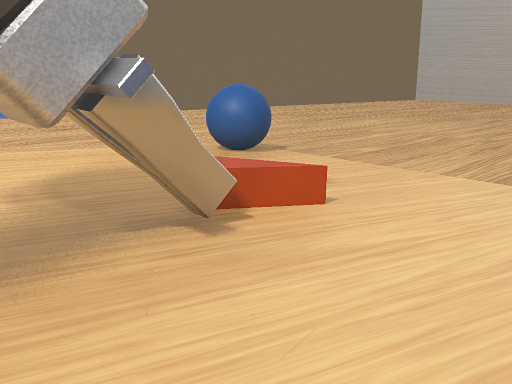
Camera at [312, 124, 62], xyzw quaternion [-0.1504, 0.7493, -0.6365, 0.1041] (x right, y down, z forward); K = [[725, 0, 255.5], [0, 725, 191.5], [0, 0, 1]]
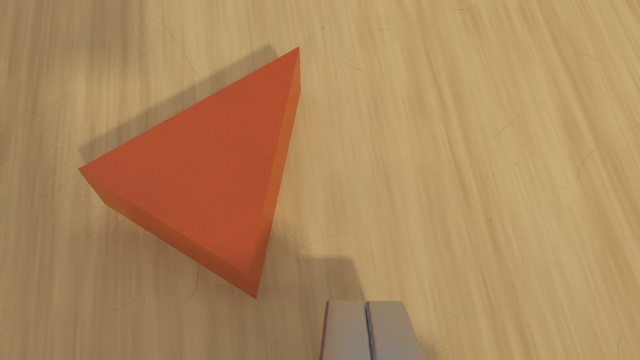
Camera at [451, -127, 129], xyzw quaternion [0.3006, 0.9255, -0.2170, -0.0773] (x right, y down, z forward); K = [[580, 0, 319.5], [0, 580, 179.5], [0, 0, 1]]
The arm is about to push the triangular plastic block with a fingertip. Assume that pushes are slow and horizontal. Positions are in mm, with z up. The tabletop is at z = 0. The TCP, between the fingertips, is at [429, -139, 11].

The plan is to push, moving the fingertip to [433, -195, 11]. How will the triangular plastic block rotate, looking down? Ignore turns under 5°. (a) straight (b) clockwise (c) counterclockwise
b
